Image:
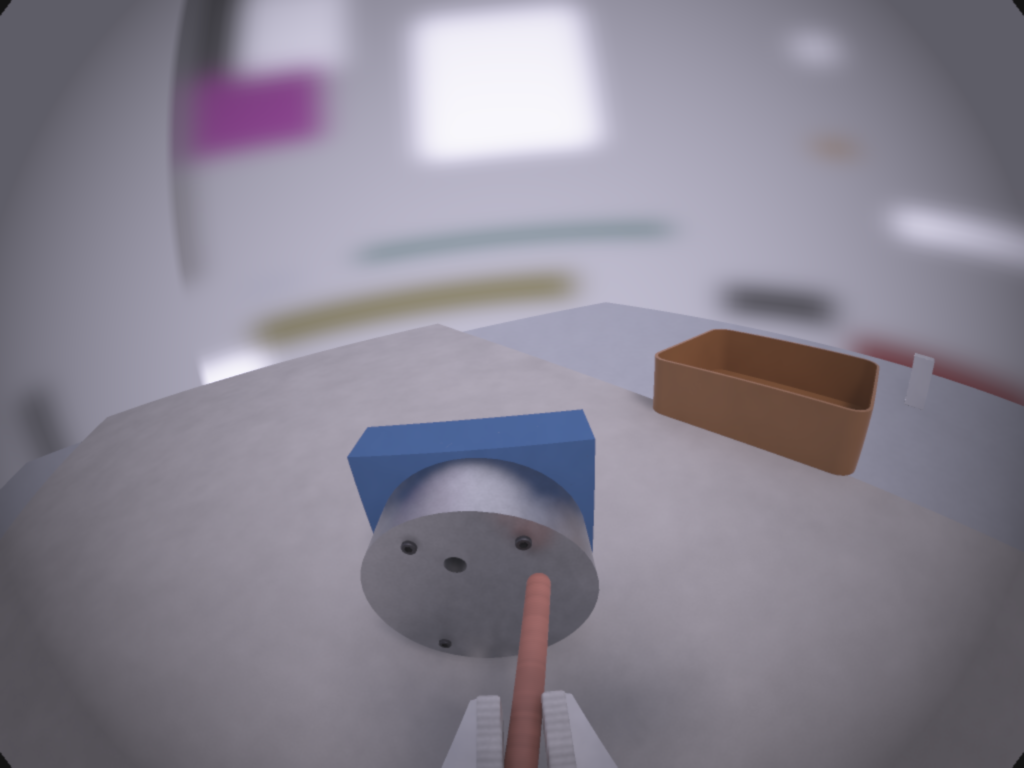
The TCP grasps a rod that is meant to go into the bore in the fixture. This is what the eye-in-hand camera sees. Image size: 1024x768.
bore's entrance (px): [455, 565]
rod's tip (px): [539, 575]
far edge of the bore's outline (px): [455, 572]
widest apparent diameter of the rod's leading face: 11 px
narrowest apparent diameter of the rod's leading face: 7 px
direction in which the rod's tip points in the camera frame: [0.11, -0.36, 0.93]
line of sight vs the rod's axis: 49 degrees
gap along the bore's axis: 5.3 mm
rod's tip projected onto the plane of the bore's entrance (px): [538, 561]
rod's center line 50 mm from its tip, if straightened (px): [554, 753]
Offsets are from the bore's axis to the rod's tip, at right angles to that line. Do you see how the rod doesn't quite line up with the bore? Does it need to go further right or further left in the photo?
It needs to go further left.
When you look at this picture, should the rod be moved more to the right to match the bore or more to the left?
left
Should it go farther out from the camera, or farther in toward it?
Farther out from the camera, 2.4 mm.
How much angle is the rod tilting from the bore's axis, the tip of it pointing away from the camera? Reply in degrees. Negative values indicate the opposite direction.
-1
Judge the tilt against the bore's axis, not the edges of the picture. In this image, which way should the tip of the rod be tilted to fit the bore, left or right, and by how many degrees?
Left, 7 degrees
